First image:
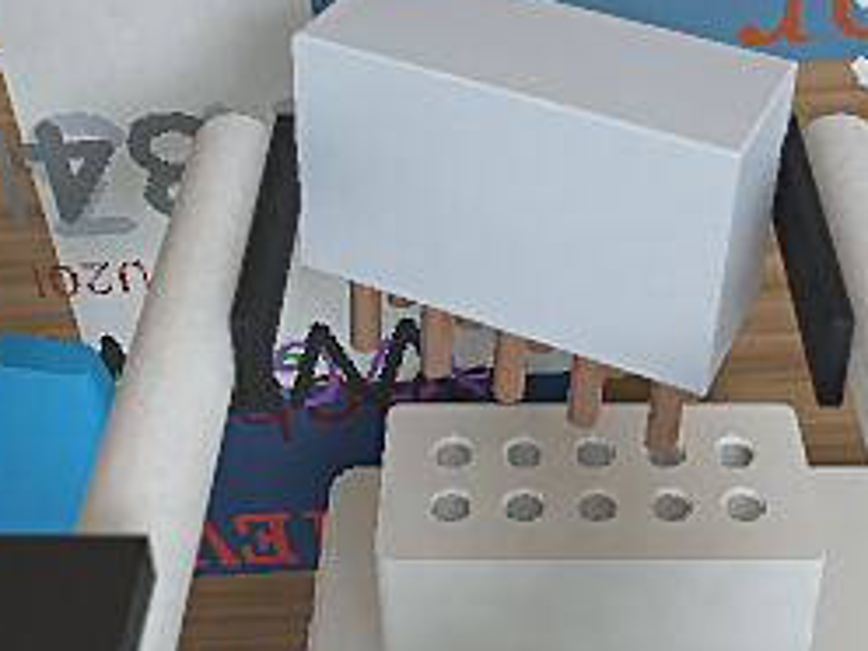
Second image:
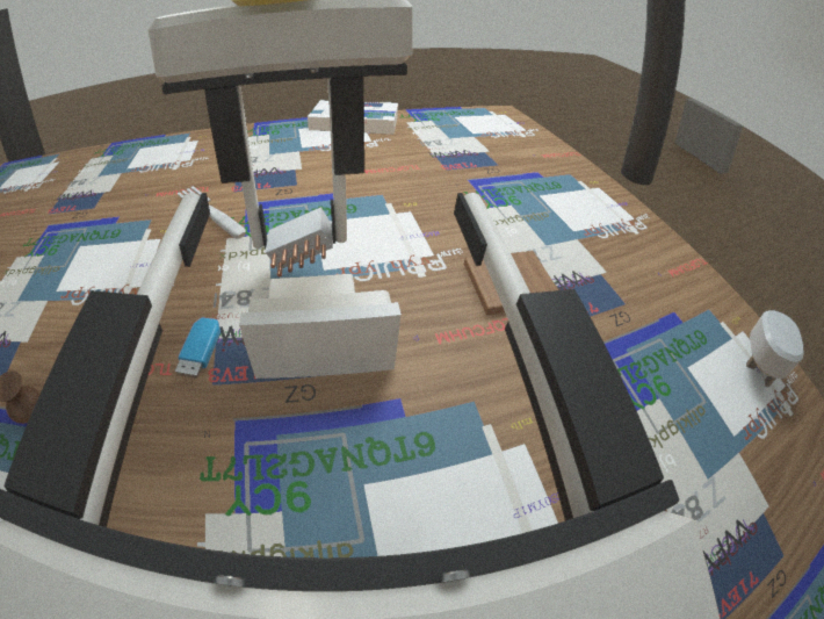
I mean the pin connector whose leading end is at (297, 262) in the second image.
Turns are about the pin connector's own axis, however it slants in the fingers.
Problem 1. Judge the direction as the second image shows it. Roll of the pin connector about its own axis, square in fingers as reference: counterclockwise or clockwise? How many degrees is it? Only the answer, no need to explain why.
24.4 degrees counterclockwise
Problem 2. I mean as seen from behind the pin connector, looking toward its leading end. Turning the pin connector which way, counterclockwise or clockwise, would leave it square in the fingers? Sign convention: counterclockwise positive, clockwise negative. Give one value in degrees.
24.4
